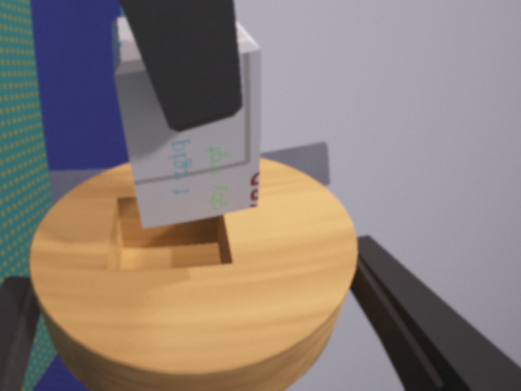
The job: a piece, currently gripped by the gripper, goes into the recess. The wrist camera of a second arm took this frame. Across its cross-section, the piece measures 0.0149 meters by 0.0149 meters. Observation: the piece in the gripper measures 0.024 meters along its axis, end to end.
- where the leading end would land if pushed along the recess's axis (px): x=192, y=244

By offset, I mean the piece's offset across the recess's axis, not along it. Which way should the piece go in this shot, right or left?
It should go left.

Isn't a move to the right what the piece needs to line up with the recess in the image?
No
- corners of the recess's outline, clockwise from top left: x=116, y=197, x=219, y=191, x=233, y=263, x=103, y=269
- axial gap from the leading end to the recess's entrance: 11.8 mm

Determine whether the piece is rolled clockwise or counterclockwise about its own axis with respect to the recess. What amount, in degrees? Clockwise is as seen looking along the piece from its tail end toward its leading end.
6 degrees counterclockwise

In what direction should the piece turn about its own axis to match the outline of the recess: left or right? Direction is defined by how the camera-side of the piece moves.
left

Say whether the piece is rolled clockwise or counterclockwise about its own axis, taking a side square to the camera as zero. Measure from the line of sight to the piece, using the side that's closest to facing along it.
counterclockwise

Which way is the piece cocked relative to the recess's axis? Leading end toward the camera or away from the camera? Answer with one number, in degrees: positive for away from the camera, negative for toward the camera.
8

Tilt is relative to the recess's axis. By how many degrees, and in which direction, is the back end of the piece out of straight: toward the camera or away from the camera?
8°, toward the camera
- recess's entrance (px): x=168, y=228
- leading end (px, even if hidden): x=191, y=185

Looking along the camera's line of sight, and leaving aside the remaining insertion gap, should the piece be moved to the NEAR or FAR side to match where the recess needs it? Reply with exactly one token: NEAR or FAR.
FAR
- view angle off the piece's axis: 46 degrees
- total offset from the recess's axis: 5.7 mm
